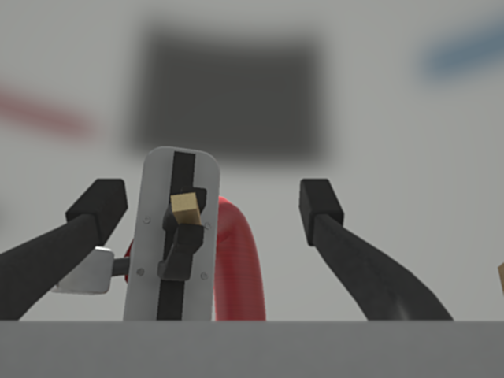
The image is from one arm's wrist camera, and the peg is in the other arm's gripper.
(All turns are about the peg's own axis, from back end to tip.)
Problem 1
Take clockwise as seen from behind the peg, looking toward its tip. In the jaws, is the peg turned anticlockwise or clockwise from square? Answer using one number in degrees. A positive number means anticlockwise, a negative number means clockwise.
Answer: -11

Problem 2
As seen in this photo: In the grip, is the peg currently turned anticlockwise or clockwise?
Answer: anticlockwise

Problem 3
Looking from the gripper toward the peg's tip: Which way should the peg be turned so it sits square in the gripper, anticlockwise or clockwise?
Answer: anticlockwise

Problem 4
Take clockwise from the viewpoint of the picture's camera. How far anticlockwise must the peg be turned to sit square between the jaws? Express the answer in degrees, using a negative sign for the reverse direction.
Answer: -11
